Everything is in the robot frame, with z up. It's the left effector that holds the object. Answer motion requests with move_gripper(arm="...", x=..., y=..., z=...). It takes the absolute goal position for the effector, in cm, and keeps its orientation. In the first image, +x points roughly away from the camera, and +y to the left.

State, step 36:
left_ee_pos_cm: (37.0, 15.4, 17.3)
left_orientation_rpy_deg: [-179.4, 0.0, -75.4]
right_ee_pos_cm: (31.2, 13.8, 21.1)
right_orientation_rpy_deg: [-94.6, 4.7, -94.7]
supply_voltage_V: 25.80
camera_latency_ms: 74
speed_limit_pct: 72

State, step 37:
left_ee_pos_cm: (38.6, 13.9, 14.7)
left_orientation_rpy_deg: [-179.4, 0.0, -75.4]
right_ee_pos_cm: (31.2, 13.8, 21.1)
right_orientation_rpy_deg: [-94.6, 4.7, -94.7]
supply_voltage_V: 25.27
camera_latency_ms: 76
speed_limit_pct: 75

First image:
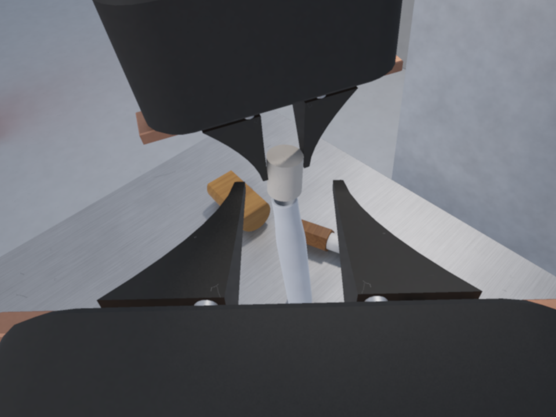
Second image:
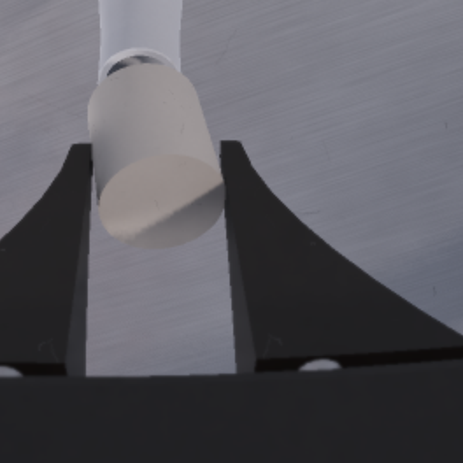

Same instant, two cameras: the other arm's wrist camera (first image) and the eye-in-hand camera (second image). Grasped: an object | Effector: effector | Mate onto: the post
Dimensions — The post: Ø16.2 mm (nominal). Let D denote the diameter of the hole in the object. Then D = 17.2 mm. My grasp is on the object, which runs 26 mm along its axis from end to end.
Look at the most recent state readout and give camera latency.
76 ms

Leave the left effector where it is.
move_gripper(arm="left", x=38.6, y=13.9, z=14.7)

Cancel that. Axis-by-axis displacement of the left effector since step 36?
(1.6, -1.5, -2.6)
